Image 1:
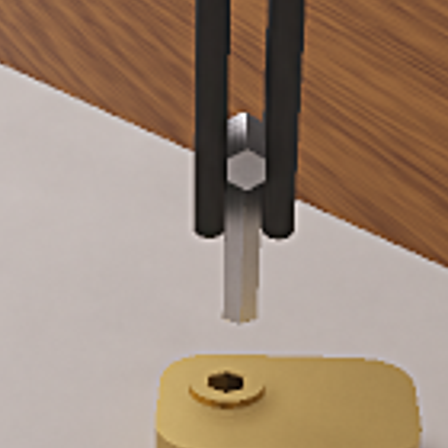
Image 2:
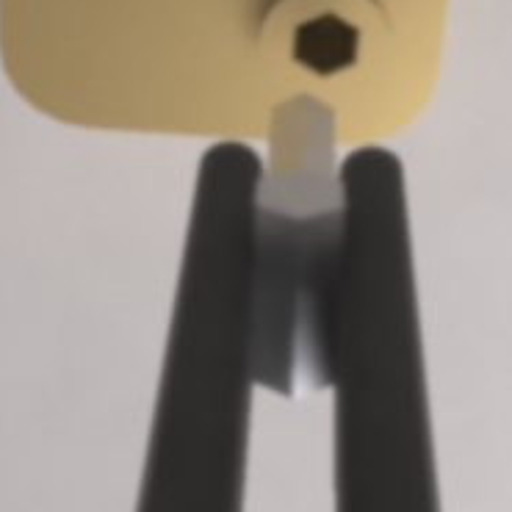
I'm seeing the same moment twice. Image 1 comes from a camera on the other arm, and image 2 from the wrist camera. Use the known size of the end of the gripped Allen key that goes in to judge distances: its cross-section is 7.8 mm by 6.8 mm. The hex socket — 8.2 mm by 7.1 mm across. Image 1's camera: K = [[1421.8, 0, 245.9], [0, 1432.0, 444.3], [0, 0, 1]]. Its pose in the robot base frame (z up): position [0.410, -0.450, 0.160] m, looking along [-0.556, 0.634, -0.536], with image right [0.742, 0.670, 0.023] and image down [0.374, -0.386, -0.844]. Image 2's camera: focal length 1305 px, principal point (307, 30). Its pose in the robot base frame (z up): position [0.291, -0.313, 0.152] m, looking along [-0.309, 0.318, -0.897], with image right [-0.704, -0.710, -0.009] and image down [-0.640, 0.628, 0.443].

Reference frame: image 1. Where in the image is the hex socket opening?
(226, 381)
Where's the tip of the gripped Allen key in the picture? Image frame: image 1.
(239, 315)
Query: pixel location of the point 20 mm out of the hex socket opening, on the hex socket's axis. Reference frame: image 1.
(228, 292)
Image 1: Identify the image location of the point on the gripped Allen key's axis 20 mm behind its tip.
(242, 224)
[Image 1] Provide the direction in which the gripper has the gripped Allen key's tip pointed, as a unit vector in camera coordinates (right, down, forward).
[-0.03, 0.81, 0.58]
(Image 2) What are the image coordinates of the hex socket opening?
(325, 44)
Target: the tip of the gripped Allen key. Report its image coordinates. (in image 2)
(302, 122)
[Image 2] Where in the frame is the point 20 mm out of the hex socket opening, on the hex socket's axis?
(326, 132)
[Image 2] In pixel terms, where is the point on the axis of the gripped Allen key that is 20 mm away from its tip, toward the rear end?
(299, 219)
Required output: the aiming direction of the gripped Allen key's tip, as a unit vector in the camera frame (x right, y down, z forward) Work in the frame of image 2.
[0.01, -0.40, 0.92]
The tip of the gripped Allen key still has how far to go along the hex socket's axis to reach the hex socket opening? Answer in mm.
13.8 mm
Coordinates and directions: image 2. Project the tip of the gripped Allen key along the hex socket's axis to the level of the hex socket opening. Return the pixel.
(304, 62)
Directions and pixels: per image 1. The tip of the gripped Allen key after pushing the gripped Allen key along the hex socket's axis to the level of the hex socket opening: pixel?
(238, 375)
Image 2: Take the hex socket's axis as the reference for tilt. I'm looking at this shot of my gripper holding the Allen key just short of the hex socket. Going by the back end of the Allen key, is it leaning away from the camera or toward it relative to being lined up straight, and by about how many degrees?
Toward the camera, 2.9°
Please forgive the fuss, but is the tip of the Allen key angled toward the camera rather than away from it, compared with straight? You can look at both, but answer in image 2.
No
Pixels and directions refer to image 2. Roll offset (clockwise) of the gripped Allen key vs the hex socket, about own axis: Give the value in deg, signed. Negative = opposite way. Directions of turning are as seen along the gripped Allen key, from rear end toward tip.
-2.3
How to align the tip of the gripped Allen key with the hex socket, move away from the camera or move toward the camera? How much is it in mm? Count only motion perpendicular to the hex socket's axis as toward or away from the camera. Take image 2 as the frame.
toward, 2.4 mm
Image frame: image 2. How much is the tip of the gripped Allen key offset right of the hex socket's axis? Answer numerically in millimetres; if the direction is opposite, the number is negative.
-2.5
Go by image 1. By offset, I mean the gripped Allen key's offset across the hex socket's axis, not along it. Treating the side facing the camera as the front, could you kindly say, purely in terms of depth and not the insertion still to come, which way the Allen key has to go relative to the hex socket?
Toward the front
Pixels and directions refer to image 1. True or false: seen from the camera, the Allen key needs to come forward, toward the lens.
True
